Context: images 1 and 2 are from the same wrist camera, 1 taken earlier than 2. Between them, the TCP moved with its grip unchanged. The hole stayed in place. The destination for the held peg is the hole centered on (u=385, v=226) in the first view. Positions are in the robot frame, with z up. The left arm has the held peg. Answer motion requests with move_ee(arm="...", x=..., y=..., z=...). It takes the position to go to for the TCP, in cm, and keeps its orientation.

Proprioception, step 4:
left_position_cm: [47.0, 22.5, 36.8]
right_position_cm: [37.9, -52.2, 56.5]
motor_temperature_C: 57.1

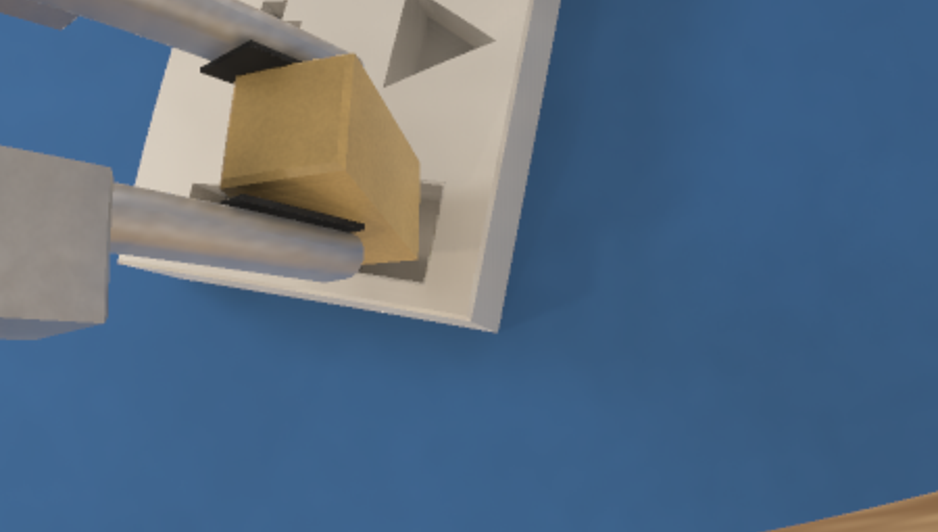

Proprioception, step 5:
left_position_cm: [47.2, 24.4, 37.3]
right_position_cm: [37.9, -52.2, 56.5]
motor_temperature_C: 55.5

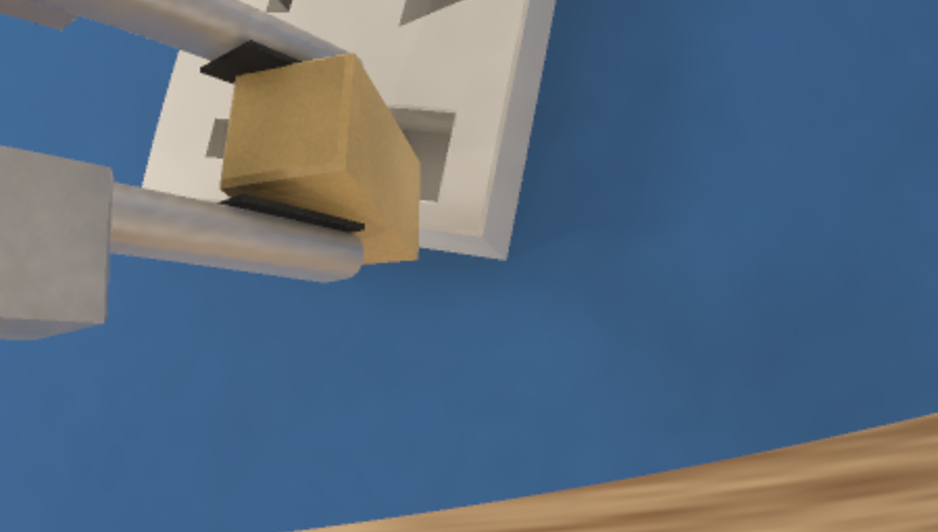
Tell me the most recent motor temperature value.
55.5 C
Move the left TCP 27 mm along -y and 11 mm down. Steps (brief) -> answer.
Now at [47.2, 24.4, 37.3]
Move by [0.0, -2.7, -1.1]
x: 47.2 + 0.0 = 47.2
y: 24.4 - 2.7 = 21.7
z: 37.3 - 1.1 = 36.2
Answer: move_ee(arm="left", x=47.2, y=21.7, z=36.2)
